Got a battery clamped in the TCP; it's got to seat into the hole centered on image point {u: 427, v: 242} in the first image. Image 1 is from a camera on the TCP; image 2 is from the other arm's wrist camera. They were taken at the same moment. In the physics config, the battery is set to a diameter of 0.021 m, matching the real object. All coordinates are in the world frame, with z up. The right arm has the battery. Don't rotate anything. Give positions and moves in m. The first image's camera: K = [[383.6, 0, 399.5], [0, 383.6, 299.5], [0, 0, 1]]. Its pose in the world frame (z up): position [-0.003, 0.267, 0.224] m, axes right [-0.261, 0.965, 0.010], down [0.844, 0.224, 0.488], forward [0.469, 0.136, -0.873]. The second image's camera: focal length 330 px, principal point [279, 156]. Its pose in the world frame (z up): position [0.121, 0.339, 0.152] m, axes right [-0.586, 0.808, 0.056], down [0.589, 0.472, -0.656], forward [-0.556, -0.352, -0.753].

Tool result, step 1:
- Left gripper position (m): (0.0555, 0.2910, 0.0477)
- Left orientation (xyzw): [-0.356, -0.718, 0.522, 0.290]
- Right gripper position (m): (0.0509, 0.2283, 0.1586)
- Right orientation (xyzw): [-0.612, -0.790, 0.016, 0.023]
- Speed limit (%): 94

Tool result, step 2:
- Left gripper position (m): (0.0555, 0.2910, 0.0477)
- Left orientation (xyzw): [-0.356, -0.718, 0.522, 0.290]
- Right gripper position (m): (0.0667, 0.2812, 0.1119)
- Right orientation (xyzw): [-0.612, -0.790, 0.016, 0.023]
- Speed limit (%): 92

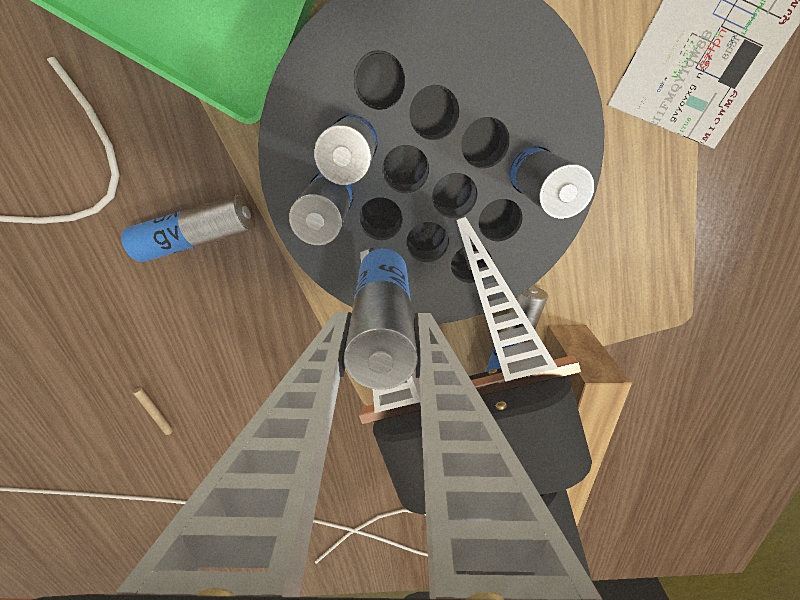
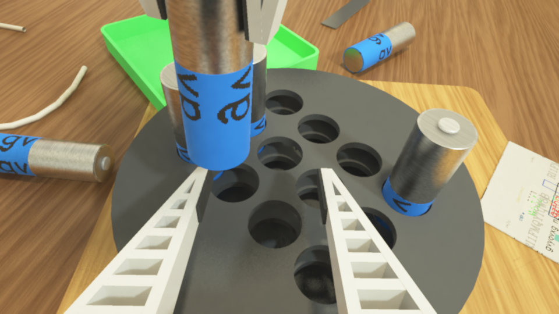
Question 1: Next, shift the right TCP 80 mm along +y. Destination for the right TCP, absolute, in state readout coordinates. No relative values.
(0.0667, 0.3612, 0.1119)
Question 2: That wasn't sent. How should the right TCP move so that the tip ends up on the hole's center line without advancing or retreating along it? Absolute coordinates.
(0.0610, 0.3029, 0.1119)
